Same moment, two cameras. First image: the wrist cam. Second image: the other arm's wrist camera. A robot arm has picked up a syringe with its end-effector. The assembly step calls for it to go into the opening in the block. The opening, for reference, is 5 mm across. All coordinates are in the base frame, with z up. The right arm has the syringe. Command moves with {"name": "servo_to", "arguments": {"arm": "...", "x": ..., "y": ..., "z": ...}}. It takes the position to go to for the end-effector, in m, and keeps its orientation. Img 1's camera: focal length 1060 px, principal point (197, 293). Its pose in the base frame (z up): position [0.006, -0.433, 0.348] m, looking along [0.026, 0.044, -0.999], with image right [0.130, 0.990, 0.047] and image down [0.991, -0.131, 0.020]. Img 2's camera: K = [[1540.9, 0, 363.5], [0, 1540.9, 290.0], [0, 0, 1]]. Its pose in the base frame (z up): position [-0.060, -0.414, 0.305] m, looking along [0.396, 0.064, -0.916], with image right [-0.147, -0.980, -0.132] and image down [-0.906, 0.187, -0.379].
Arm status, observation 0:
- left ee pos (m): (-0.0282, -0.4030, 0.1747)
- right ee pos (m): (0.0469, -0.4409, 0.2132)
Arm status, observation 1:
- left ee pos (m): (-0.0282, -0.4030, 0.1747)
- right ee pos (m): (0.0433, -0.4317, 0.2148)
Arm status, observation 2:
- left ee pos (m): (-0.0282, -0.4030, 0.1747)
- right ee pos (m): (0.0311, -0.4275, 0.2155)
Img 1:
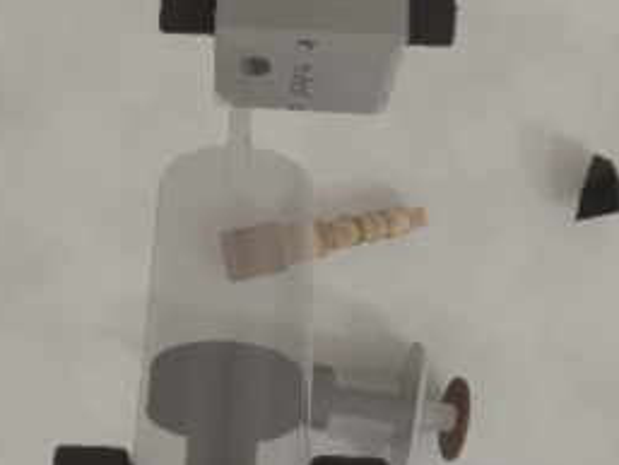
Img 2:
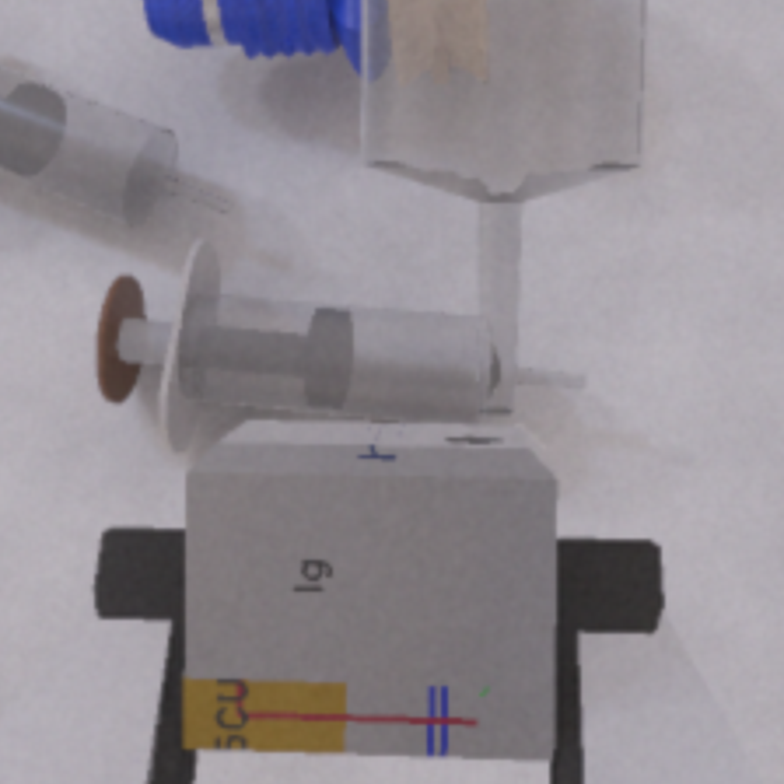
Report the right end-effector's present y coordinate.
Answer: -0.4275
